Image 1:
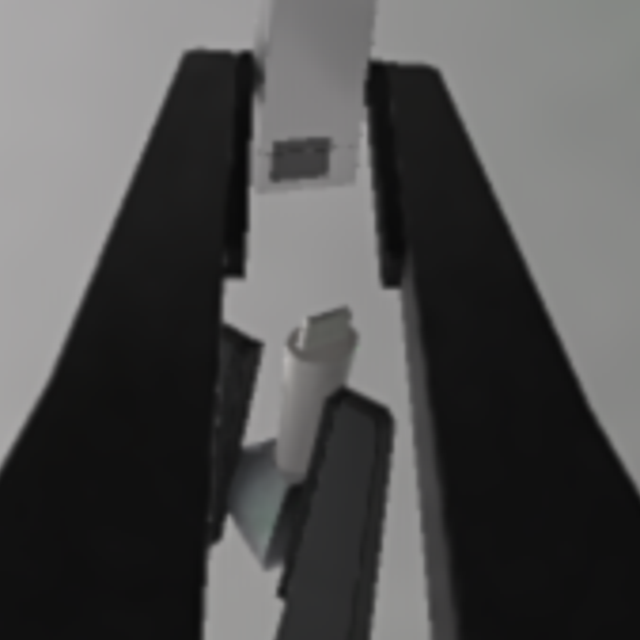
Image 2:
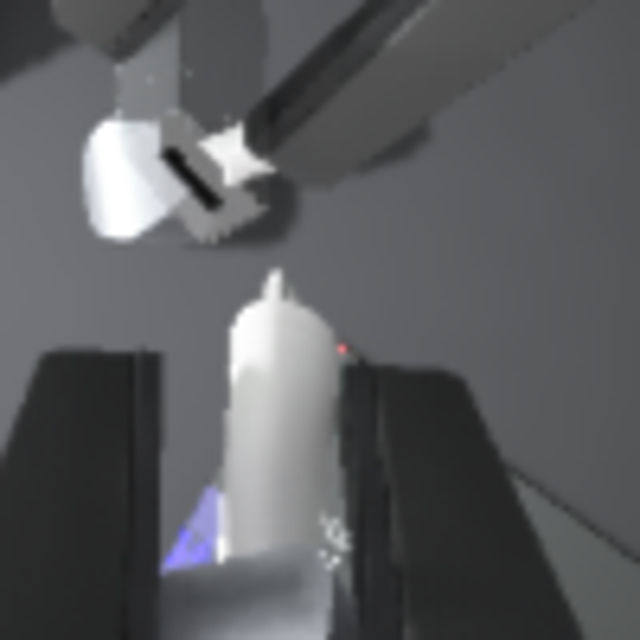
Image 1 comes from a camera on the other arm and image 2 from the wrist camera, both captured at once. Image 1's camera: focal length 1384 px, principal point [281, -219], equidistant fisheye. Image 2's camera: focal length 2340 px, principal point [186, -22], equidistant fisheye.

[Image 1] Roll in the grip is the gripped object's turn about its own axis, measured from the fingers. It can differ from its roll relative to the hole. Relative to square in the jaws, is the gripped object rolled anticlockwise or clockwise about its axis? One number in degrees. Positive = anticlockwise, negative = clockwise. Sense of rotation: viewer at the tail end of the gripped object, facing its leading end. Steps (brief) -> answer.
Across its leading end, its midline runs from [307, 320] to [348, 307]
Square in the fingers, that would run from [314, 327] to [341, 301]
So it's rolled about 26° anticlockwise
Final answer: +26
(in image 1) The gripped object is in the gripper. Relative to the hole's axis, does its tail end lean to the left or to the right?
left
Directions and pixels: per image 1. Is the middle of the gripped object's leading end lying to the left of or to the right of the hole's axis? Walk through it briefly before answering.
Leading end at [327, 314], hole at [298, 176]
Gap along the axis ≈ 17.8 mm
Pushed straight in, it lands at [341, 207]
Its miss has a component of 45.8 px to the right
Scale that way ≈ 7.9 px/mm
Offset = 45.8 / 7.9 = 5.8 mm
Final answer: right
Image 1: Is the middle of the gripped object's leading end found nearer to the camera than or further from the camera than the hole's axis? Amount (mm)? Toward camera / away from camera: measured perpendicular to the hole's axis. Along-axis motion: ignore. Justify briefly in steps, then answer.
Image 1: leading end at [327, 314], hole at [298, 176]
Image 2: leading end at [291, 300], hole at [191, 180]
Let g be the gap along the axis, d the offset away from image 1's camera, and s the offset to the right in image 1
s ≈ 5.8 mm
In image 1 it looks 18.0 mm out along the axis: 0.82 g - 0.57 d + 0.01 s = 18.0
In image 2 it looks 9.2 mm out along the axis: 0.6 g + 0.67 d + 0.44 s = 9.2
Solving: g = 17.7 mm, d = -6.0 mm
Final answer: 6.0 mm nearer
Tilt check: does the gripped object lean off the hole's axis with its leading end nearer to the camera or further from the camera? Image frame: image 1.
nearer
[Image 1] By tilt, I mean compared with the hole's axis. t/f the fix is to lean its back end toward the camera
true
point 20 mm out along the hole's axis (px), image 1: [286, 294]
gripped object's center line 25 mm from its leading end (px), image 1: [306, 431]
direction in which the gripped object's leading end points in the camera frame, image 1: [0.10, -0.91, -0.41]
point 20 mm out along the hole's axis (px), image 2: [187, 333]
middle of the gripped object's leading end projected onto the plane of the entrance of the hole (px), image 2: [287, 166]
